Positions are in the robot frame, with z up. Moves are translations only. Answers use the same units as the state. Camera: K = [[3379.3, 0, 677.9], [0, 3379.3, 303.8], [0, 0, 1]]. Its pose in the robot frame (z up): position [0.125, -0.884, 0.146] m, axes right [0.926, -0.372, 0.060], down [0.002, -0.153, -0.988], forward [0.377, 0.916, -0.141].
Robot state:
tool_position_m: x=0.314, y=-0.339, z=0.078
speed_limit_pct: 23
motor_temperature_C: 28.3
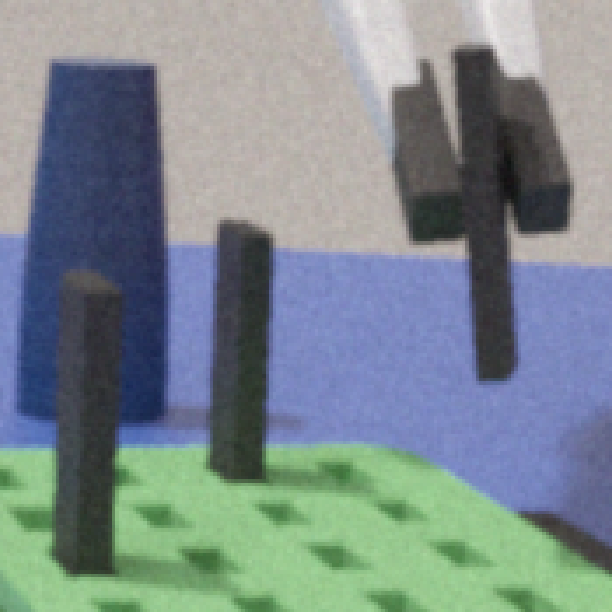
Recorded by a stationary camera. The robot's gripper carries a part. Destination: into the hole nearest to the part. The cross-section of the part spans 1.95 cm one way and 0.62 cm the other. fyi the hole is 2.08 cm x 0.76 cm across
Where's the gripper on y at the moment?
-0.339
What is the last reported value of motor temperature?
28.3 C
